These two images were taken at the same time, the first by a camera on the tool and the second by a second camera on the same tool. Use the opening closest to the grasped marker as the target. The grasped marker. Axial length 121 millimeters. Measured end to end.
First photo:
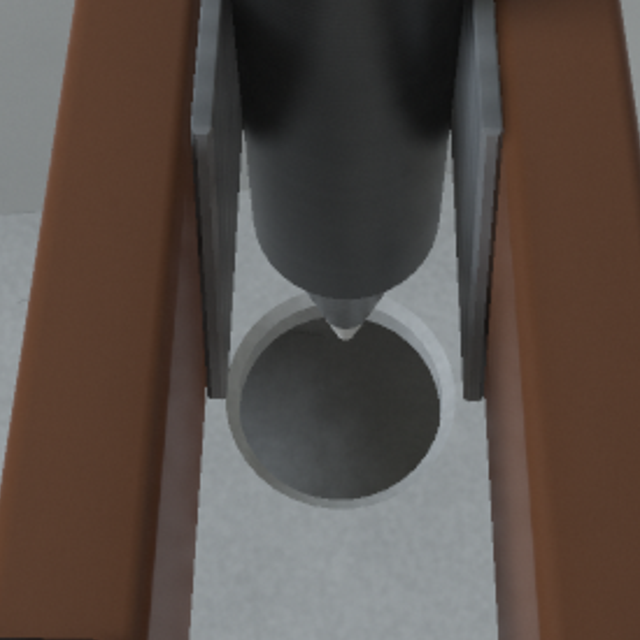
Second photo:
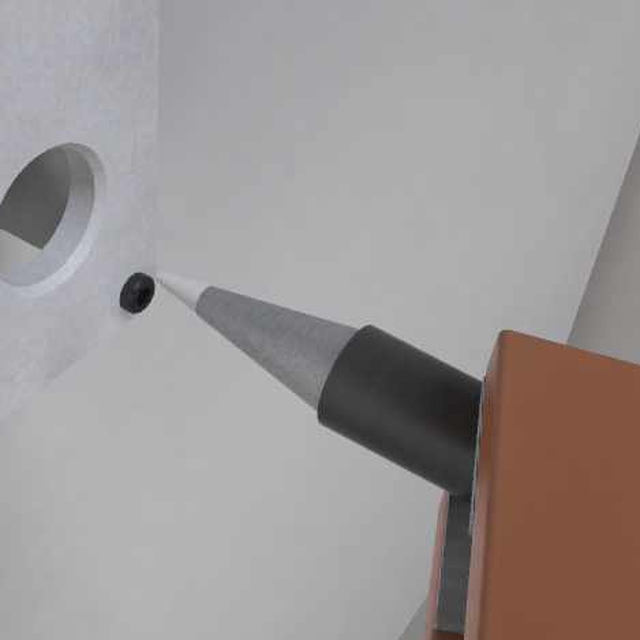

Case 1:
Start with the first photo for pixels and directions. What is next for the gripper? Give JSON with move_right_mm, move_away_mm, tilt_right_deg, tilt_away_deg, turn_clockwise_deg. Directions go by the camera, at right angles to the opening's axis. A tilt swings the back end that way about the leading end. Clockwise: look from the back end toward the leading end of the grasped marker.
{"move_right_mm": -0.3, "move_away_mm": -0.8, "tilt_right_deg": 0, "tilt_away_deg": 0, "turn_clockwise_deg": 0}

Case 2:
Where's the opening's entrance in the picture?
[340, 395]

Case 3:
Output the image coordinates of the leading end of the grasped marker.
[345, 332]

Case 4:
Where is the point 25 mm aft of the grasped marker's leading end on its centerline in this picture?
[346, 214]

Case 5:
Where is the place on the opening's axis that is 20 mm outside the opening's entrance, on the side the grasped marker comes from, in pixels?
[341, 318]

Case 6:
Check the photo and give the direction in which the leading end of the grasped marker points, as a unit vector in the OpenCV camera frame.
[0.01, 0.44, 0.90]

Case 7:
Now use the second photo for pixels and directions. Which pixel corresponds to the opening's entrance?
[51, 222]

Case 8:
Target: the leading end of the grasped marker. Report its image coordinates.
[158, 276]

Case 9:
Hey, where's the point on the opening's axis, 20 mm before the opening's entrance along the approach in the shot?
[196, 299]

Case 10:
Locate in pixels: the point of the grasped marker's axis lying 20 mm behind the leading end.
[305, 353]

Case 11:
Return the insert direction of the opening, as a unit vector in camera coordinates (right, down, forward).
[-0.88, -0.47, 0.09]

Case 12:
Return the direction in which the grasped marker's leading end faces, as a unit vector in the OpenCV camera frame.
[-0.88, -0.46, 0.10]

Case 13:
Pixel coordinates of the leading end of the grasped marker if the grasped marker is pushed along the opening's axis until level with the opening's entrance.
[56, 222]

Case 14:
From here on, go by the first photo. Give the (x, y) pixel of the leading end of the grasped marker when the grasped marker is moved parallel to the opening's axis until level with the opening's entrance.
[344, 386]

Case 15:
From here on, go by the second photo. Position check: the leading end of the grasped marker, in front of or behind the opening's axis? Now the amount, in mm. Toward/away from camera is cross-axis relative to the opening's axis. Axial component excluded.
0.8 mm behind

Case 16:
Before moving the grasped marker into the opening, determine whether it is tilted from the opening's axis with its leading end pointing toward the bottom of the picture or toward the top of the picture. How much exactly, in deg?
0°

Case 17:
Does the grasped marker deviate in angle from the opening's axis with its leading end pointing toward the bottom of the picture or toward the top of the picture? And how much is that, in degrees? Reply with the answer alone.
0°
